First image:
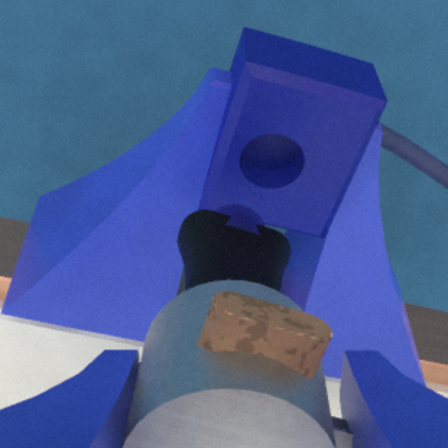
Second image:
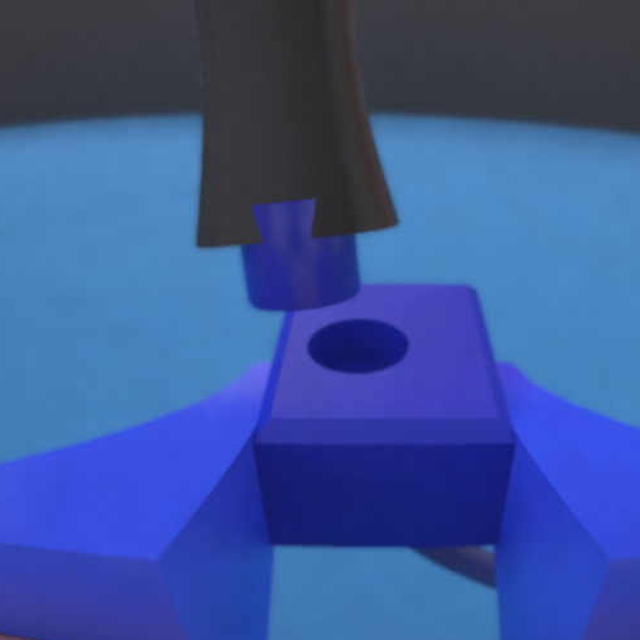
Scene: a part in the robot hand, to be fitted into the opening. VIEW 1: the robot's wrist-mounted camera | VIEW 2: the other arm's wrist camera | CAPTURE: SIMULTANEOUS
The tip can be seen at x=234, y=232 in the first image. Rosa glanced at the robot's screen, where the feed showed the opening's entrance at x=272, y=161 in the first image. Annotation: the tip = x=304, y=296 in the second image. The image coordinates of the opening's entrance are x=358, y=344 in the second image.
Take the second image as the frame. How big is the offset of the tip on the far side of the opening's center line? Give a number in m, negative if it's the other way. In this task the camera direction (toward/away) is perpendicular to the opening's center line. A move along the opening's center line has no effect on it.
-0.008
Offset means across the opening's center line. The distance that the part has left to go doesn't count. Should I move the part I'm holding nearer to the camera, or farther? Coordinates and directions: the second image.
I should move it farther.
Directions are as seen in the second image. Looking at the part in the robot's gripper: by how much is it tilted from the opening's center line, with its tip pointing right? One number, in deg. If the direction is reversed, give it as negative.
4
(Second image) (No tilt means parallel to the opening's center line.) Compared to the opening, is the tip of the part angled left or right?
Right.
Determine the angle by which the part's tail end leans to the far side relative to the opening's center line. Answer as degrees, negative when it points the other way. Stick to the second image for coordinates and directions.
15
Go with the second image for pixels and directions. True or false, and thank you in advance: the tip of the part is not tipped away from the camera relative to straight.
True
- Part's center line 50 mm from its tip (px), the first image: x=229, y=429
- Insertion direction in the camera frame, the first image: [0.00, -0.70, 0.71]
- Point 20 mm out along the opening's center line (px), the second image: x=354, y=158
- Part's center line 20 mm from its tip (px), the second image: x=278, y=62
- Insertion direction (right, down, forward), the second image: [0.00, 0.84, 0.54]
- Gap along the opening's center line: 0.010 m
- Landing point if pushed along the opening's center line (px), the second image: x=311, y=391
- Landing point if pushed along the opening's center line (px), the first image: x=234, y=195
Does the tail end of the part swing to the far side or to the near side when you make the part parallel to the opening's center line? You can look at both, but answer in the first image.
Far side
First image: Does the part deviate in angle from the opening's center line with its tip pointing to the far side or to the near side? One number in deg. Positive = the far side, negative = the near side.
15
